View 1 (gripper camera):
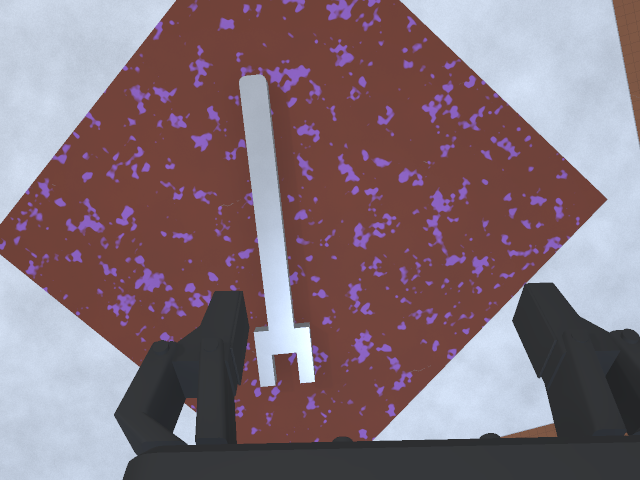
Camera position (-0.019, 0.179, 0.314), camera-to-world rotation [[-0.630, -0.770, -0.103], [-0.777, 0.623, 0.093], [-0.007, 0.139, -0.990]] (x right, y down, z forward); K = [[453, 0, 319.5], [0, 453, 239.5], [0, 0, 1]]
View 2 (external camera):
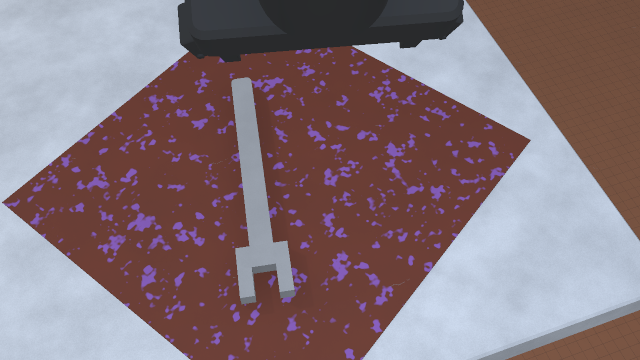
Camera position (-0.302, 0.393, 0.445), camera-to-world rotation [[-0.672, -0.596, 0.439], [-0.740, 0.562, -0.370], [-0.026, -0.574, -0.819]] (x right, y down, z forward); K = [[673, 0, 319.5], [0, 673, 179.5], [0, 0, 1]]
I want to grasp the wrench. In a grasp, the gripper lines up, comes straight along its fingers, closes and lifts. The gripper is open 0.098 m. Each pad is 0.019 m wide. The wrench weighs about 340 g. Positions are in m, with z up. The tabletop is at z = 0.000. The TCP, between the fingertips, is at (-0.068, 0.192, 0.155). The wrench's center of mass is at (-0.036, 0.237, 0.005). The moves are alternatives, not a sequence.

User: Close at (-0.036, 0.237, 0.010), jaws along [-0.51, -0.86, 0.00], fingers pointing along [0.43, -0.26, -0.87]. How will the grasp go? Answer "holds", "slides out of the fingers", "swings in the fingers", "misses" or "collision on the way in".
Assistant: holds

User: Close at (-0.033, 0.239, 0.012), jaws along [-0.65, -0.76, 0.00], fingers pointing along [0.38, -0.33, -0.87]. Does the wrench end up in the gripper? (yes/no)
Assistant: yes

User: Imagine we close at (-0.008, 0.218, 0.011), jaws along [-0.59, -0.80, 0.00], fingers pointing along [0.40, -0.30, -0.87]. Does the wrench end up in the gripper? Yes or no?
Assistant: Yes

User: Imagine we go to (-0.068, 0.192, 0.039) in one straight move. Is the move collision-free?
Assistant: Yes.

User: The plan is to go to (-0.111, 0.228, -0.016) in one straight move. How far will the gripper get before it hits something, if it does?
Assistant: About 0.148 m

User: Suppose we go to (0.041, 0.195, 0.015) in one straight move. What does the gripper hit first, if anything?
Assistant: Nothing
